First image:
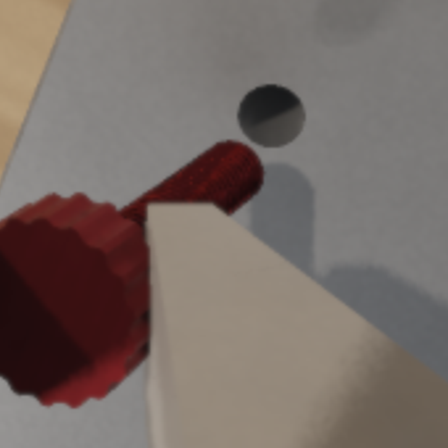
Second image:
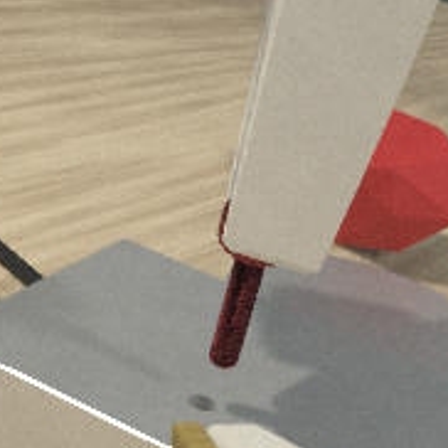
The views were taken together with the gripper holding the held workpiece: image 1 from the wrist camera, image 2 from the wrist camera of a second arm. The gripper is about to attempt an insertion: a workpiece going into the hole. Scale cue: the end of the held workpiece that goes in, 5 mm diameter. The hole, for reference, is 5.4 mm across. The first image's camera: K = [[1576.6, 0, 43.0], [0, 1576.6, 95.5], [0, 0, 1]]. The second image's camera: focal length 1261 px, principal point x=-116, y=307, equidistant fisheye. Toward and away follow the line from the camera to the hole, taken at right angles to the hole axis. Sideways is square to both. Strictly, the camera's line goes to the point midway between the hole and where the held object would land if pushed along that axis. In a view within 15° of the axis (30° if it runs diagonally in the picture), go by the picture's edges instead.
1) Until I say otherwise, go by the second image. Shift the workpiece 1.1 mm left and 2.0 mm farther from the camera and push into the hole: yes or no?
No. Tilt the workpiece's rear end 17.7 deg farther from the camera, pivoting on its tip. Then make that move, and guide it straight in.
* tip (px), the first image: x=234, y=170
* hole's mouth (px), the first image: x=271, y=116
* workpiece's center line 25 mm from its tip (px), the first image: x=79, y=286
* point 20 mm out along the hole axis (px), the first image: x=253, y=215
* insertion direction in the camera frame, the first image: [0.19, -0.32, 0.93]
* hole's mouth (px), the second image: x=202, y=402
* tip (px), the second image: x=223, y=359
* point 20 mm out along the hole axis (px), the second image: x=235, y=297
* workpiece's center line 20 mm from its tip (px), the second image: x=249, y=265
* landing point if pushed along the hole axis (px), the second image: x=206, y=410
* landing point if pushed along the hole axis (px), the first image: x=244, y=125
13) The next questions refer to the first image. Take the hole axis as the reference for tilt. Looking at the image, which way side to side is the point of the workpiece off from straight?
Right
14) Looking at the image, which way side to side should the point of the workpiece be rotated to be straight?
Left
